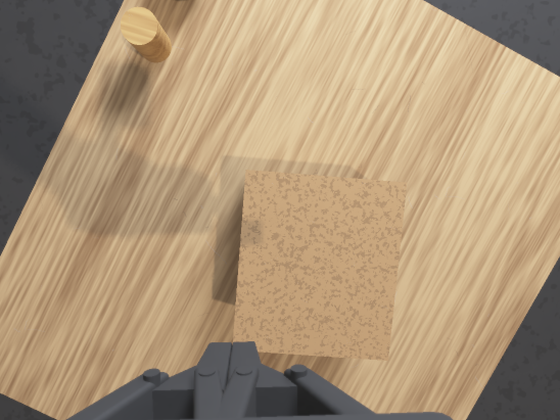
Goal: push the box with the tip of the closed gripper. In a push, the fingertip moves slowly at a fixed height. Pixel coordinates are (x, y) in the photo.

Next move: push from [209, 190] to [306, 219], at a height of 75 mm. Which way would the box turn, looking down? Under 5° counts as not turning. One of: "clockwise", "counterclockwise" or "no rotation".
clockwise
